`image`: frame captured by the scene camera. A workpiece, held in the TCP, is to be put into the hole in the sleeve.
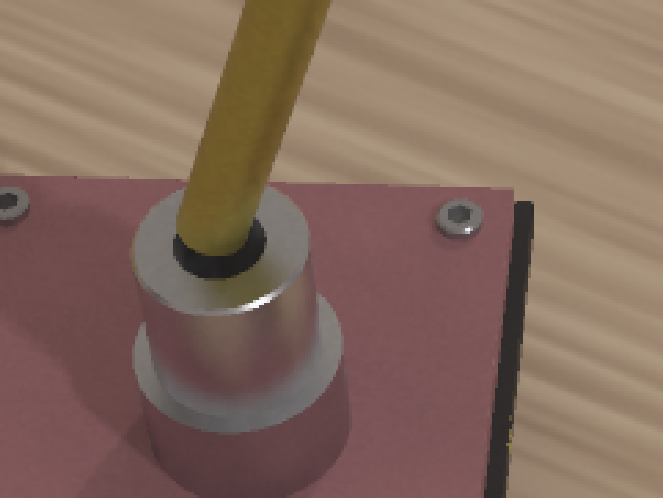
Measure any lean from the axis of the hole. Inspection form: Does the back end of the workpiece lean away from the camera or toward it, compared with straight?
The back end leans 3° toward the camera.
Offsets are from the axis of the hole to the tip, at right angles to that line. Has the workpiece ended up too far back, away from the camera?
Yes
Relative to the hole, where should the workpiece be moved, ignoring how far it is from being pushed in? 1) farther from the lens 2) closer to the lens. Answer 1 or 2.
2
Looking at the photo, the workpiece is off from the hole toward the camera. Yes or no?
No
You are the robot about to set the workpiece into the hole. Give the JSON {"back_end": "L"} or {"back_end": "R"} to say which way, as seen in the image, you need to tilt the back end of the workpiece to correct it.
{"back_end": "L"}
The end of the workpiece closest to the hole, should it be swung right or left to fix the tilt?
It should be swung right.
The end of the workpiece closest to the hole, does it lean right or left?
It leans left.
